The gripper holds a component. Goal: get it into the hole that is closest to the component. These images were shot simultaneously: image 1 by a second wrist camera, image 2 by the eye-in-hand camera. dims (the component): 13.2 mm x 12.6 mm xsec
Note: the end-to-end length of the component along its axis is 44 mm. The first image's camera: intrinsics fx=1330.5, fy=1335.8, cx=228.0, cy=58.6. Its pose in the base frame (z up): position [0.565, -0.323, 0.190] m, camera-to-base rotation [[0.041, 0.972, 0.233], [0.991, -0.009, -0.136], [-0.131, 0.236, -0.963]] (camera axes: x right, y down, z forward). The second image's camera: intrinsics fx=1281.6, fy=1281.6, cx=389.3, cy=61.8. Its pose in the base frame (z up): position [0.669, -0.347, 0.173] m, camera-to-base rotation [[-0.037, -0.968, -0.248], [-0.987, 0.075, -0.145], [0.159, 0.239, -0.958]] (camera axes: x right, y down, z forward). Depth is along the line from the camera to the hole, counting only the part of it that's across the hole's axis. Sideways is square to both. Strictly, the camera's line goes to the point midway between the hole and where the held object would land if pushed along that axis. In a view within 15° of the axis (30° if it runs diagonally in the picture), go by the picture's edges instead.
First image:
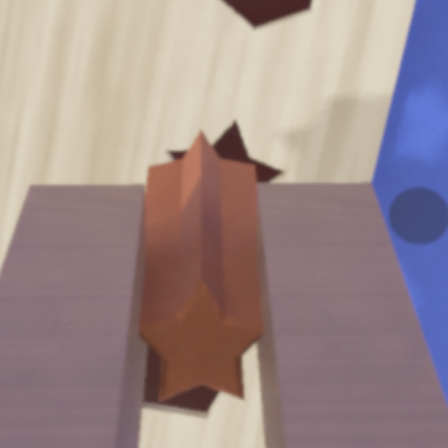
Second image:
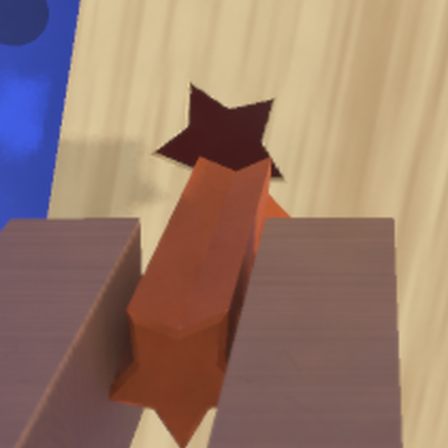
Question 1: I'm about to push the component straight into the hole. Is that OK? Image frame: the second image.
No. Turn the component 11.3 degrees clockwise, as seen from its back end. Shift the component 0.0040 m left and 0.0025 m towards the camera. Then push it straight in.
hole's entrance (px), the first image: (223, 181)
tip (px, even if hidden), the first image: (201, 180)
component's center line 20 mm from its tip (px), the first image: (201, 245)
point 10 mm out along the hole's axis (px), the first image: (224, 209)
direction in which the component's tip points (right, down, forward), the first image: [-0.02, -0.27, 0.96]
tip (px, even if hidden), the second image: (237, 202)
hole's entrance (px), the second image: (221, 147)
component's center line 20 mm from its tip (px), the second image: (215, 266)
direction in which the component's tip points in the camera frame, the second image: [-0.01, -0.21, 0.98]
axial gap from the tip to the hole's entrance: 0.0097 m
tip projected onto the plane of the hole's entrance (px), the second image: (246, 176)
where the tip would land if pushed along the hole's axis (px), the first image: (201, 154)
